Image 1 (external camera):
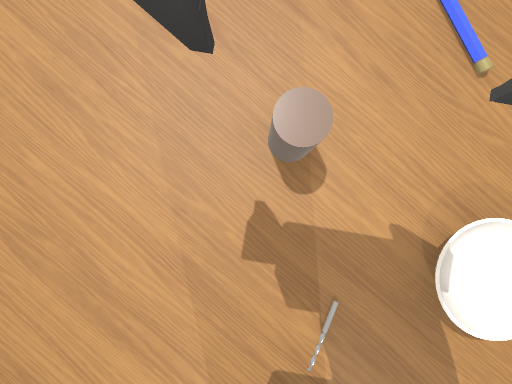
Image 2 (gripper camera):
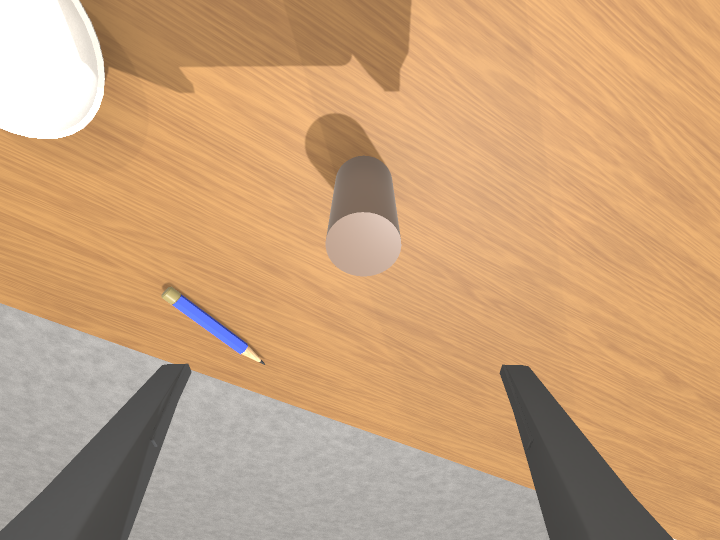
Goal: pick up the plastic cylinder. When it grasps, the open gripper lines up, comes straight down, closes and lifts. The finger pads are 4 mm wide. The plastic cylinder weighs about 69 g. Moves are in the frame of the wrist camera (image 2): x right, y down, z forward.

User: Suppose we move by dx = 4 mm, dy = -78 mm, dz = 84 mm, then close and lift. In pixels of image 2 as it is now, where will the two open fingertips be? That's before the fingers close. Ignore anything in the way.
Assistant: (268, 179) and (450, 179)

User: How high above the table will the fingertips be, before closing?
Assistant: 38 mm

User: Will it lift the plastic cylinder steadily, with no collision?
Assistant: No

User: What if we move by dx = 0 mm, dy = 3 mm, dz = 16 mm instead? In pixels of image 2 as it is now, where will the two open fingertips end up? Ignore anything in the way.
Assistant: (210, 363) and (483, 364)

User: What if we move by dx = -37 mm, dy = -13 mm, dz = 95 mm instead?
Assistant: (199, 300) and (370, 300)

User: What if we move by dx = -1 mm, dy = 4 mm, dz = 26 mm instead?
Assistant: (217, 360) and (472, 361)
